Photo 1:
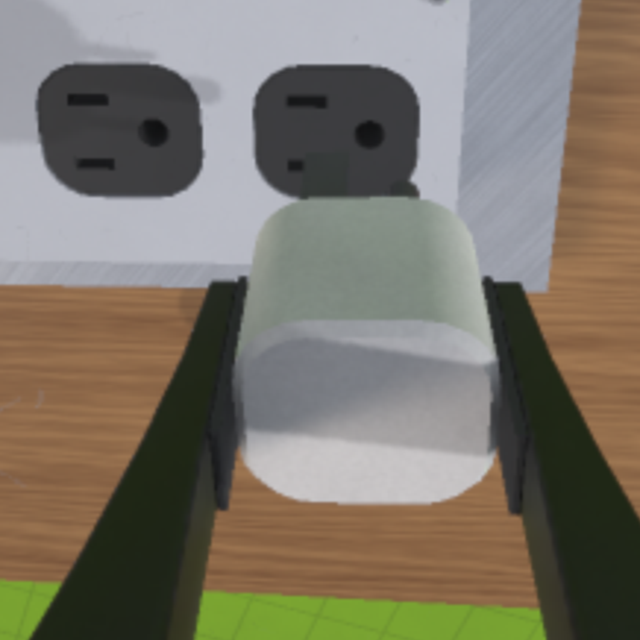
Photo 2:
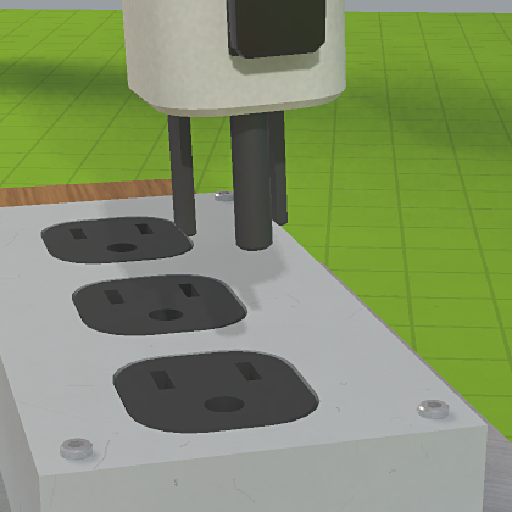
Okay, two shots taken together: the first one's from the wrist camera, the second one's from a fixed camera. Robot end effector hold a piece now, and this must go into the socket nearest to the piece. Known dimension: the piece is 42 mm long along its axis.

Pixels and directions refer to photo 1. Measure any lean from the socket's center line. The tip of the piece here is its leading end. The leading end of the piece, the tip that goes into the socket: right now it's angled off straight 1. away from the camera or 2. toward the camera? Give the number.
2

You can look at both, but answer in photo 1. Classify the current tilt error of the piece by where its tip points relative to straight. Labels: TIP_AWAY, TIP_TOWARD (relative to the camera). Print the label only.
TIP_TOWARD

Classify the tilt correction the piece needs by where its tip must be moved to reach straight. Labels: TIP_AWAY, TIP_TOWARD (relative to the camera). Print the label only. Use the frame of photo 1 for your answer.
TIP_AWAY

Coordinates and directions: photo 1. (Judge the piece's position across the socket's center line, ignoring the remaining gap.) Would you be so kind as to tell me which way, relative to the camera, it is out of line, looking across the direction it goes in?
Toward the camera

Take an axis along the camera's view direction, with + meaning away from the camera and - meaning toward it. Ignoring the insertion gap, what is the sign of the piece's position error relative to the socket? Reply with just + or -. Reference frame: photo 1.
-

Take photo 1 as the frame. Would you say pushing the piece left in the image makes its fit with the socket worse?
No

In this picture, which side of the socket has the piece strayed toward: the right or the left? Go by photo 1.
It has strayed toward the right.
